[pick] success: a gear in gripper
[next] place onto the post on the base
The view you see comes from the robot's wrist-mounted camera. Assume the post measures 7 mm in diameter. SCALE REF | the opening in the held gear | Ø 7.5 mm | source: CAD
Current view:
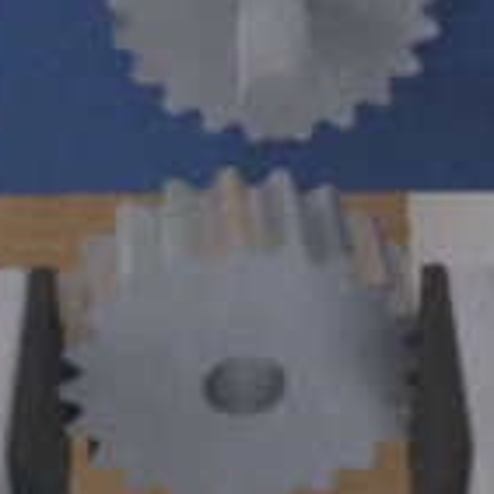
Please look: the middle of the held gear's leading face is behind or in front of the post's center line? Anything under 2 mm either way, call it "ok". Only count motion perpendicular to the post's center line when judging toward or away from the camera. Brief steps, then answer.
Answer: Leading end at [234, 312], post at [278, 106]
Gap along the axis ≈ 7.4 mm
Pushed straight on, it lands at [234, 261]
Its miss has a component of 154.4 px away from the viewer
Scale that way ≈ 8.64 px/mm
Offset = 154.4 / 8.64 = 17.9 mm
Answer: Behind
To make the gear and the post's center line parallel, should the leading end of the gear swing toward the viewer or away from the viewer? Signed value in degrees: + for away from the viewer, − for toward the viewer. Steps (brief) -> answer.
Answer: If it were straight, the gear would be seen about 41° from end-on
It's seen about 41° from end-on
Its back end leans 41 - 41 = 0°
Answer: 0
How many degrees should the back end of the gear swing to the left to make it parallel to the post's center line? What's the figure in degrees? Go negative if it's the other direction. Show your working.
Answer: Leading end at [234, 312]
10 mm back along its center line: [244, 386]
If it were straight, that would be at [235, 386]
The difference has a component of 9.9 px to the right
At about 11.37 px/mm, that's 9.9 / 11.37 = 0.9 mm
Its back end leans asin(0.9 / 10) = 5° that way, so its leading end points to the left
Answer: +5
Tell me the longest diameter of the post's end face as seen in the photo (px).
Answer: 78
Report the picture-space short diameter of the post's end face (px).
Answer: 64
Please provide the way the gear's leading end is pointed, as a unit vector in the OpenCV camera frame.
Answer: [-0.11, -0.57, 0.82]
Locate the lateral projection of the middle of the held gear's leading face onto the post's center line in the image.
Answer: [280, 154]
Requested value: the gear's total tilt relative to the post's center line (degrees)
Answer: 5
